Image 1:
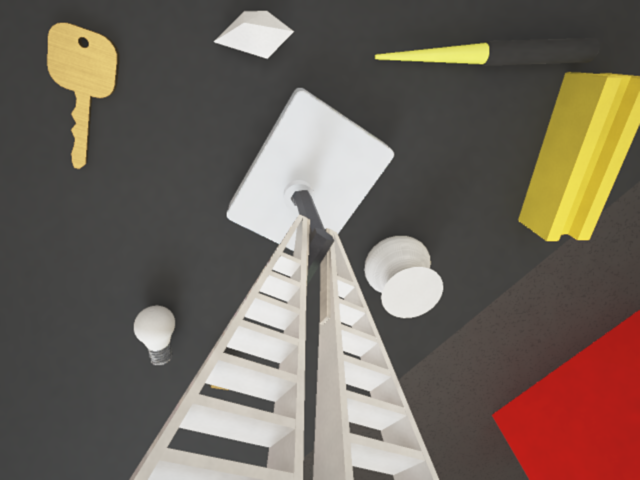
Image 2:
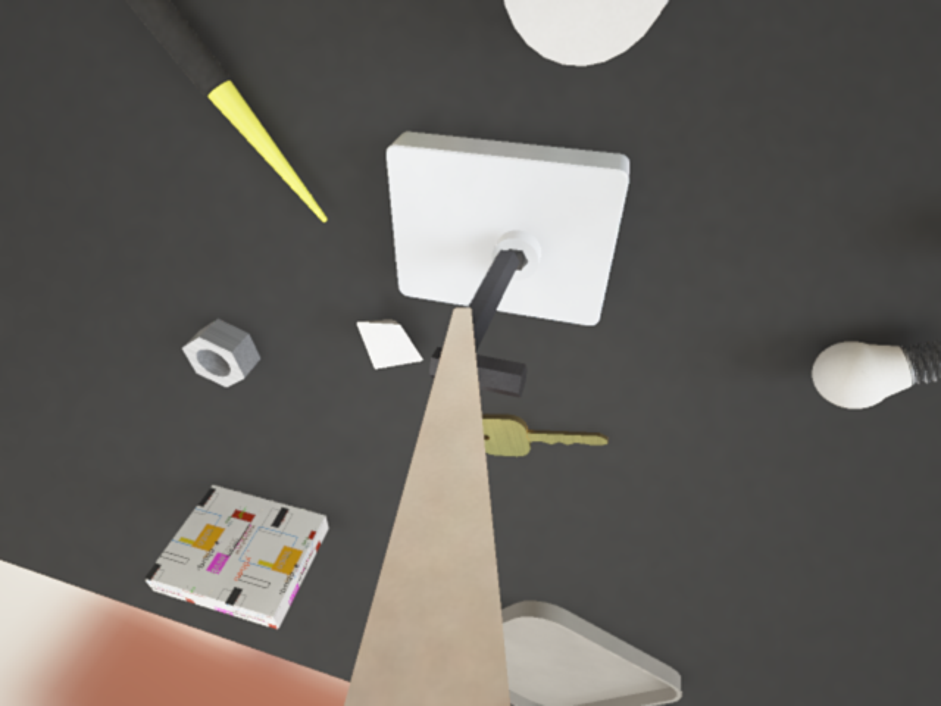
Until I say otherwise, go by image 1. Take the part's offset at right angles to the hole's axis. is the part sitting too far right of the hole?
yes
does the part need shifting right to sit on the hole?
no
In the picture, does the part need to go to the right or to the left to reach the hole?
It needs to go to the left.
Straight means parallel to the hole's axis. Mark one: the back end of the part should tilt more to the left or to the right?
left
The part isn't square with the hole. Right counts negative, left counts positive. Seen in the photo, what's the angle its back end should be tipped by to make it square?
3°
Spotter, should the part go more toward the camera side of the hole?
No
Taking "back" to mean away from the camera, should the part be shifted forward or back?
back
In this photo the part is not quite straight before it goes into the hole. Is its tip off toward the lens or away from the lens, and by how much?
Away from the lens, 3°
